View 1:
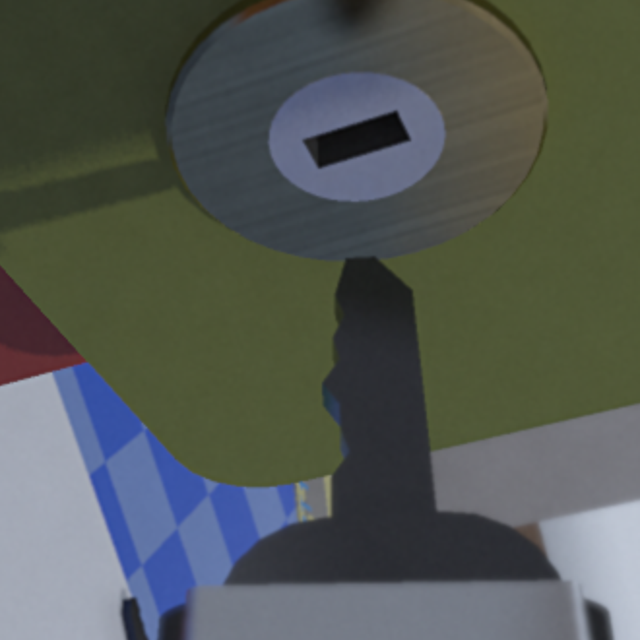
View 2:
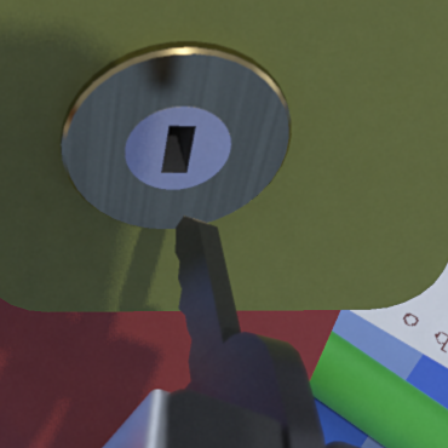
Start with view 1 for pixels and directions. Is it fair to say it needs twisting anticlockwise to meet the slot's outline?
Yes
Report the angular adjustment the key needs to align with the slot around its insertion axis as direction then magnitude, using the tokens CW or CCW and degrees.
CCW 21
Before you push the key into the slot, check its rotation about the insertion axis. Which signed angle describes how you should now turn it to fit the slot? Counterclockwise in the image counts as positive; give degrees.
+21°
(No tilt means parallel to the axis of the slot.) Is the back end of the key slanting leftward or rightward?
It slants rightward.
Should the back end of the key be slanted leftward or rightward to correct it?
It should be slanted leftward.
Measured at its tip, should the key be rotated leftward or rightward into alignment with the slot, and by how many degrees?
Rightward, 2°
